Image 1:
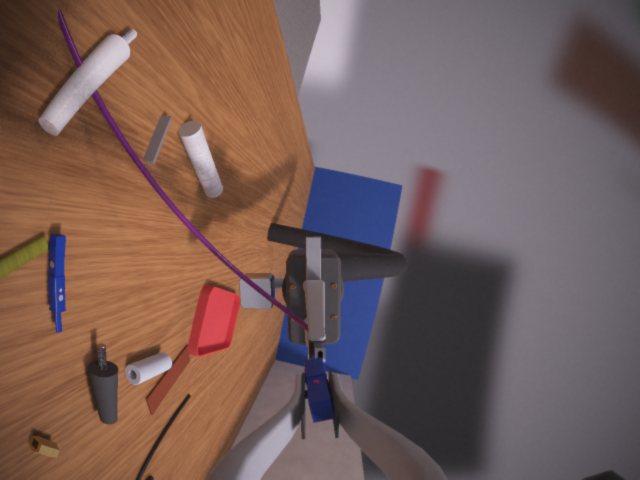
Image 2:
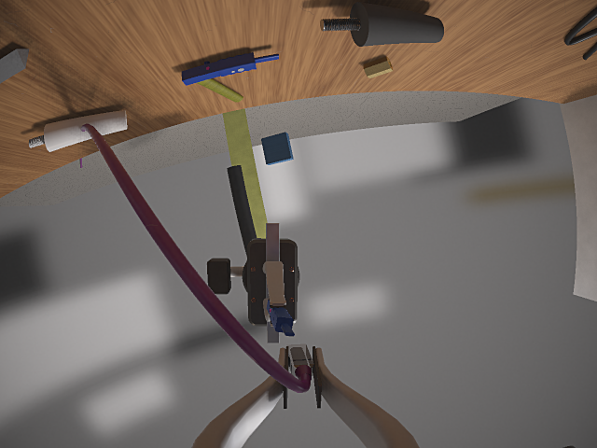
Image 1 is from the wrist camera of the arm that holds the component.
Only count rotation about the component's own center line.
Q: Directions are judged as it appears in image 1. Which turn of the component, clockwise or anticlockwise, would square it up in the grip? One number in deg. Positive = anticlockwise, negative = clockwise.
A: -11

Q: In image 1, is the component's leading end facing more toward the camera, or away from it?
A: away
